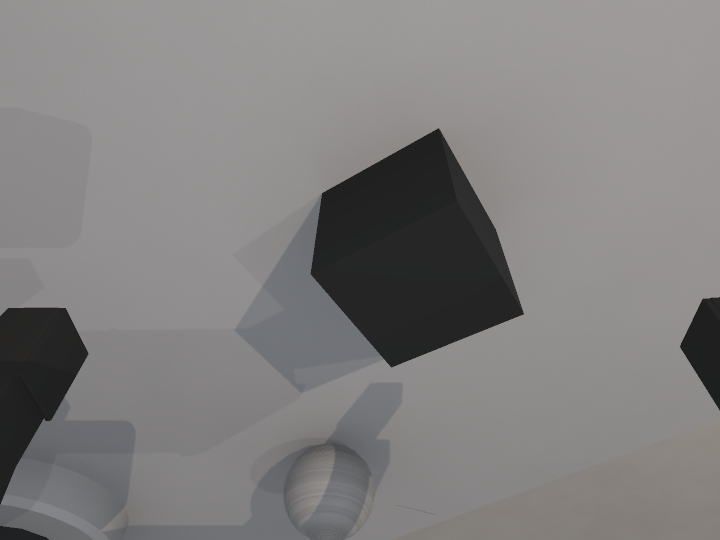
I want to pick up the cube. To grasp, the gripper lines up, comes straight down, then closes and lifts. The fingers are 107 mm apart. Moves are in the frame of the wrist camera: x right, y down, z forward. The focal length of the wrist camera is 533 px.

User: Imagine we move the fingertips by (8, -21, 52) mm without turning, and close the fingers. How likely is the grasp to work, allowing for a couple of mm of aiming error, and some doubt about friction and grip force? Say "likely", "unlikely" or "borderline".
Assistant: likely
